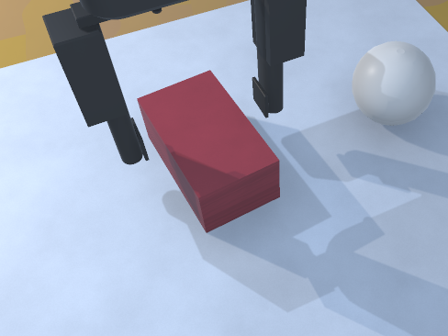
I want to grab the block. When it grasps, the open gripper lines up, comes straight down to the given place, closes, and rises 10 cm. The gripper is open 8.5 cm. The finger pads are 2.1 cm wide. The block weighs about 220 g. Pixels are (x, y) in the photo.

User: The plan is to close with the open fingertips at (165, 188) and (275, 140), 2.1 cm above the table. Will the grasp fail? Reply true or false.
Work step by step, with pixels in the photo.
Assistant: Way in: clear.
The fingers overlap it by 2.1 cm from their tips.
Width at the pads: 5.8 cm
Once gripped, the pads press on it head-on.
Weight: about 220 g
Center of mass: (208, 147), 1.8 cm horizontally from the middle of where it's gripped
The pads can hold that.
Answer: false
